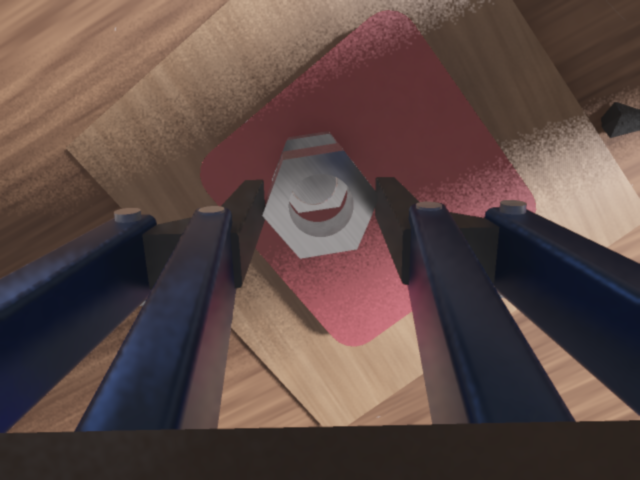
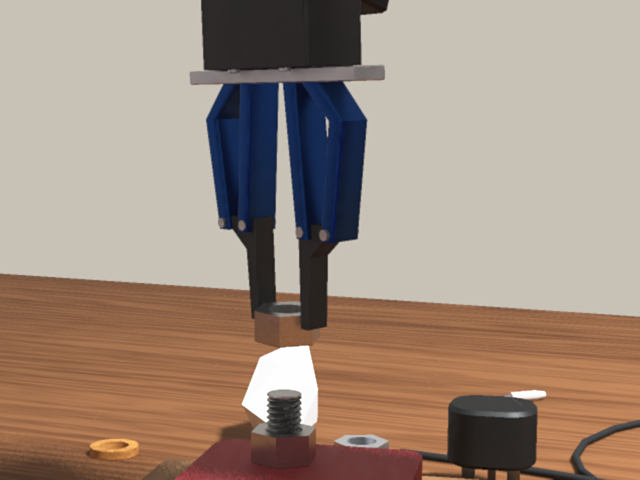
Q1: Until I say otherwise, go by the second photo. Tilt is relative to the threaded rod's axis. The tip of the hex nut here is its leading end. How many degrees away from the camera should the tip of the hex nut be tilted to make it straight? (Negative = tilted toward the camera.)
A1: -5°
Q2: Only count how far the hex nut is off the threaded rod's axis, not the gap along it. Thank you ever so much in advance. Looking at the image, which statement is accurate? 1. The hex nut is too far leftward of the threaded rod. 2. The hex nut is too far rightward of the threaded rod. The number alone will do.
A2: 2
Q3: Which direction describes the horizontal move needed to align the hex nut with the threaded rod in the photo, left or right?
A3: Left
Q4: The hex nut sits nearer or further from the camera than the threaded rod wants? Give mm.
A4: Nearer, 0.8 mm.
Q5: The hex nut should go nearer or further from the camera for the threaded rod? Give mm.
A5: Further, 0.8 mm.
